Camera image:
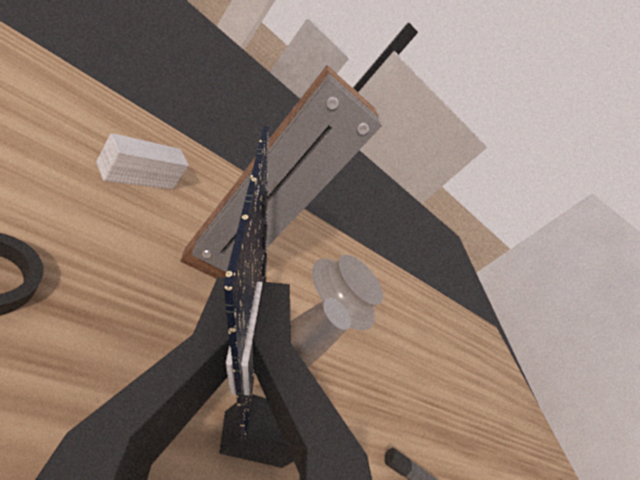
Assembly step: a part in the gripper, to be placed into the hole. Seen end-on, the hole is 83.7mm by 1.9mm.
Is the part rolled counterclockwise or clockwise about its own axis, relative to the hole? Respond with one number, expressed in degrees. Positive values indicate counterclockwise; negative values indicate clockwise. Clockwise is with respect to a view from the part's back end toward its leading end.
34

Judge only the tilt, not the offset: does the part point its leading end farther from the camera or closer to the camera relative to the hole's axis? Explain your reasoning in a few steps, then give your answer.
If it were straight, the part would be seen about 37° from end-on
It's seen about 43° from end-on
Its back end leans 43 - 37 = 6° farther from the camera, so its leading end points closer to the camera
Answer: closer

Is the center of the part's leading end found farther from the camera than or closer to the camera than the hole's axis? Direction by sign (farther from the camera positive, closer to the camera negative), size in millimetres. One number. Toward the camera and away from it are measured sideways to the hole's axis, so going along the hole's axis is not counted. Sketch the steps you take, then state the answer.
Leading end at [265, 227], hole at [269, 198]
Gap along the axis ≈ 27.9 mm
Pushed straight in, it lands at [269, 189]
Its miss has a component of 8.4 px closer to the camera
Scale that way ≈ 1.93 px/mm
Offset = 8.4 / 1.93 = 4.4 mm
Answer: -4.4

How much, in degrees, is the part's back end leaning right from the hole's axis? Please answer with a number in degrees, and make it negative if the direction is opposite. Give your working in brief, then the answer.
Leading end at [265, 227]
50 mm back along its center line: [244, 347]
If it were straight, that would be at [253, 337]
The difference has a component of 8.0 px left
At about 3.64 px/mm, that's 8.0 / 3.64 = 2.2 mm
Its back end leans asin(2.2 / 50) = 3° that way, so its leading end points right
Answer: -3

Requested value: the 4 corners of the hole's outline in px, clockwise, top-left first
[326, 128], [329, 131], [224, 253], [220, 251]

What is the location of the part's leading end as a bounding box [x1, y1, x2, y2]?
[262, 131, 268, 291]

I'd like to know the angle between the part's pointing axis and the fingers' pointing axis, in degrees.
1

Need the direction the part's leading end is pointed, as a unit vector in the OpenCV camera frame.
[0.02, -0.70, 0.71]

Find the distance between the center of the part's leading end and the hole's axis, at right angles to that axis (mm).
4.4
